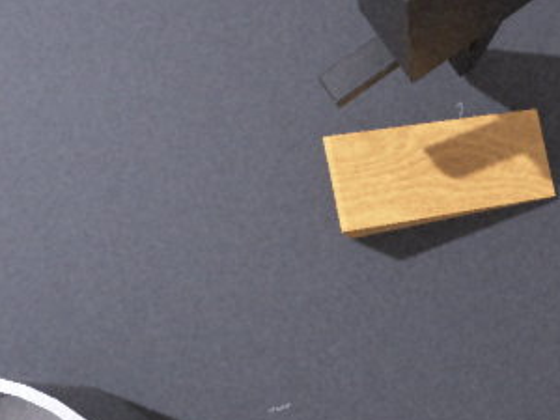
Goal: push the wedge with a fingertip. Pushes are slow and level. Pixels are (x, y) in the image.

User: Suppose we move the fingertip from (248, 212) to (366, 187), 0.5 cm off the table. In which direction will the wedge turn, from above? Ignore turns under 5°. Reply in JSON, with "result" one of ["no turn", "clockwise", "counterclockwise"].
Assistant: {"result": "no turn"}
